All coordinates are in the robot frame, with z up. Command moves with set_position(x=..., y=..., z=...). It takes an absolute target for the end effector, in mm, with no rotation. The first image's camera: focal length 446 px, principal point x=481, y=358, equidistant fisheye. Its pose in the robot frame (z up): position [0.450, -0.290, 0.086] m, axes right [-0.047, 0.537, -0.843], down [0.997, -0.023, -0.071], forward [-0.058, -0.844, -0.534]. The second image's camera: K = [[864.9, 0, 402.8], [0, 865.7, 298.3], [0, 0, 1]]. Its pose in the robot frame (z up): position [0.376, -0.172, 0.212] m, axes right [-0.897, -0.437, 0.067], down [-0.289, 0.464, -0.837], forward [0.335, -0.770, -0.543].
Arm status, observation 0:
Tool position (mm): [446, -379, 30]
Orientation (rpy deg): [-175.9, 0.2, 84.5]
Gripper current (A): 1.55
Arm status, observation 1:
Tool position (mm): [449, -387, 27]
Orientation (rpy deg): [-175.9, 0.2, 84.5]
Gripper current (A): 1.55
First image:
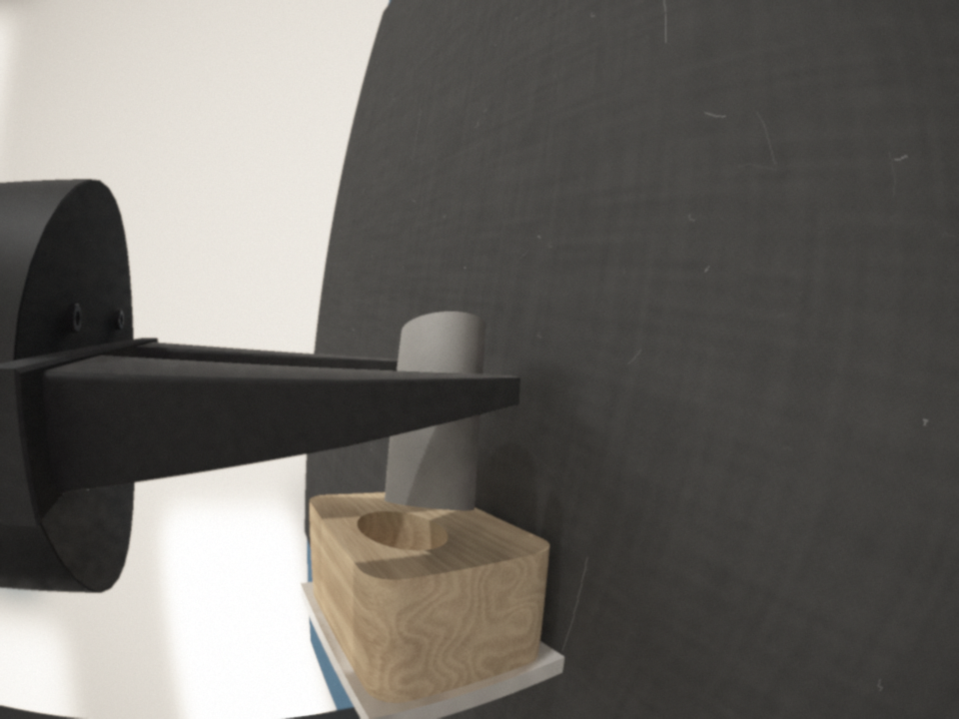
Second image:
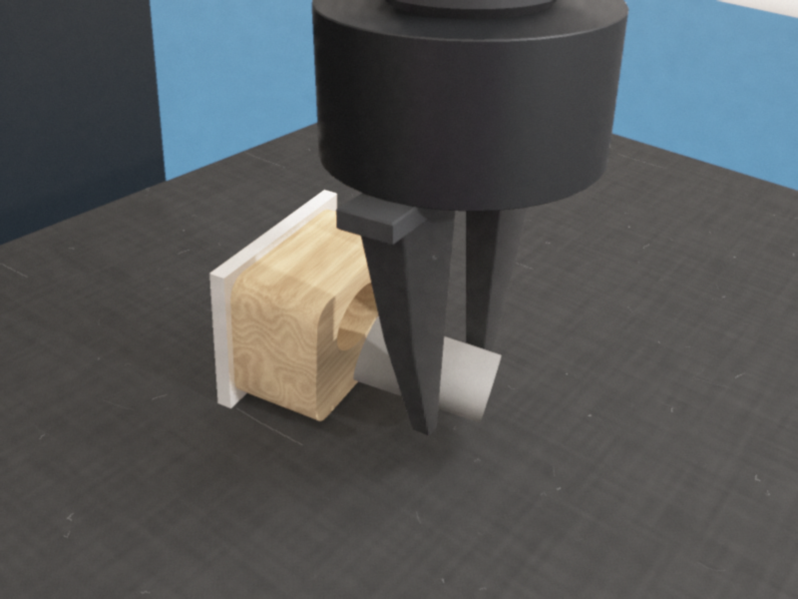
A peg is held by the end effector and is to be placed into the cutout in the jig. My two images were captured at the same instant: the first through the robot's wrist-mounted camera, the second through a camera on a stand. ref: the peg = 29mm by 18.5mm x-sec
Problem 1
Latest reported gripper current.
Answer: 1.55 A
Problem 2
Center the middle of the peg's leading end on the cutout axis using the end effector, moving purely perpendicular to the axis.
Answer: set_position(x=449, y=-401, z=28)
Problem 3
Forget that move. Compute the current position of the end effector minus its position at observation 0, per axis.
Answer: [3, -8, -3]
